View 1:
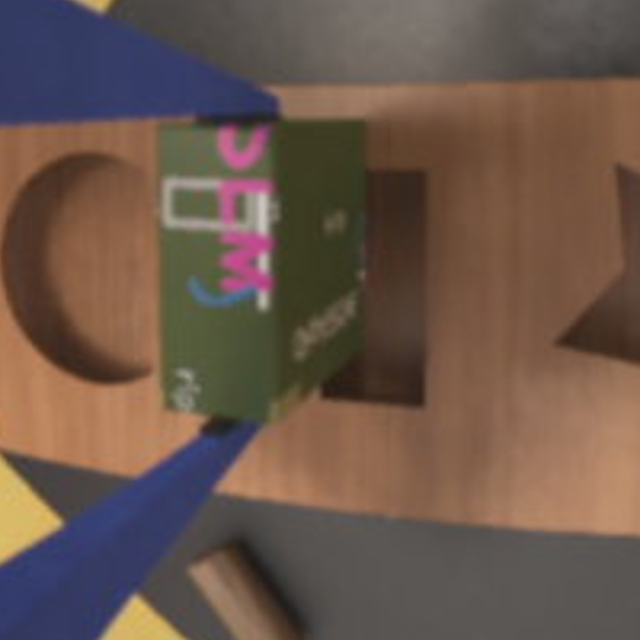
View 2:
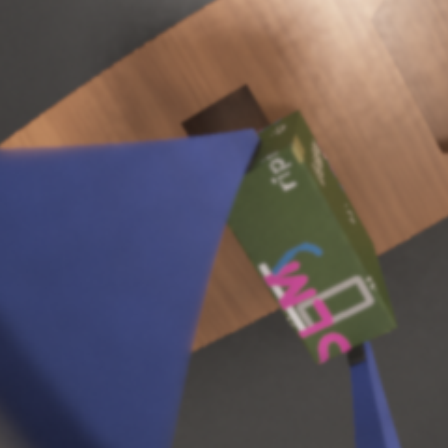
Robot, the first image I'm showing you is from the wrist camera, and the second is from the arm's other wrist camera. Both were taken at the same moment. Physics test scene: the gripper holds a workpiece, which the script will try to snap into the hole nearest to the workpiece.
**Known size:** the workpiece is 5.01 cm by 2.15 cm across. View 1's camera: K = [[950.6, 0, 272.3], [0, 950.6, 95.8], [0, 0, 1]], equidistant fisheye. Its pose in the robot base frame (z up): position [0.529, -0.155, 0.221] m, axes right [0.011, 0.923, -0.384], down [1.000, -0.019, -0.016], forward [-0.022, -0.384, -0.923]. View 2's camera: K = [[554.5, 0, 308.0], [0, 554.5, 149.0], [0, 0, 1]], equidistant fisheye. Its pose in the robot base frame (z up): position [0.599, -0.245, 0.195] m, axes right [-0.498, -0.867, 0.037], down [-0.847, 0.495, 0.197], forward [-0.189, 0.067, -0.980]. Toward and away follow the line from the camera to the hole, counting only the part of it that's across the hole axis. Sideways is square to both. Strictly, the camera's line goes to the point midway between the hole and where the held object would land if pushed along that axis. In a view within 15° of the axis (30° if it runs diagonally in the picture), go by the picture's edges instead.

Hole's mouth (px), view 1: (372, 289)
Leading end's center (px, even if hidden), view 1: (318, 231)
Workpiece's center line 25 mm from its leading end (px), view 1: (280, 247)
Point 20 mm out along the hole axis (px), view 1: (344, 306)
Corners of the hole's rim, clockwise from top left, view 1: (318, 168), (427, 169), (425, 408), (319, 399)
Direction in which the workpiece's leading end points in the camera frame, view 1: [0.35, 0.00, 0.94]
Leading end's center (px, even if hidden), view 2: (307, 193)
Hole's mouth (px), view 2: (256, 174)
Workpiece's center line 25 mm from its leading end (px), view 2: (307, 218)
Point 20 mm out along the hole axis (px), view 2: (252, 191)
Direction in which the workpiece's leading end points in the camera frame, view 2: [0.00, -0.20, 0.98]
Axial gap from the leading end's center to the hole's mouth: 2.7 mm
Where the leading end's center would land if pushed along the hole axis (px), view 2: (307, 191)
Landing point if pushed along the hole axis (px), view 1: (323, 229)
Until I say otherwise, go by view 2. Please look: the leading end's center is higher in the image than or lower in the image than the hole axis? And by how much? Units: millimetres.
5.6 mm lower
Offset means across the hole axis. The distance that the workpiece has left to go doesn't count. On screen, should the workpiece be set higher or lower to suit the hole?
higher
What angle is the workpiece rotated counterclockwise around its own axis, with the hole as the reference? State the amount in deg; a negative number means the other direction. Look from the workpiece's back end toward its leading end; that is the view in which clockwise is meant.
-1
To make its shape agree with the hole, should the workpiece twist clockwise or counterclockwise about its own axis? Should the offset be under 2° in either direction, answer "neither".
neither
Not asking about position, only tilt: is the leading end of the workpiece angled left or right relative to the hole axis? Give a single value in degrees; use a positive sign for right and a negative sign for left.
2
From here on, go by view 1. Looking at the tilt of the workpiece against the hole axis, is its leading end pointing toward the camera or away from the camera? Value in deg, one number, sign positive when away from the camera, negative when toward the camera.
1
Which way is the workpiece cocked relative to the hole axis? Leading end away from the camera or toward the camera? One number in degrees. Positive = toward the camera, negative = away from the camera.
-1
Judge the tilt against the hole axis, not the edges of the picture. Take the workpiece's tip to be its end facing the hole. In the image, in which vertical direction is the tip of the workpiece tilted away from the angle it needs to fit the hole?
Up
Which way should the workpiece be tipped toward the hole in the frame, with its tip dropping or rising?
dropping
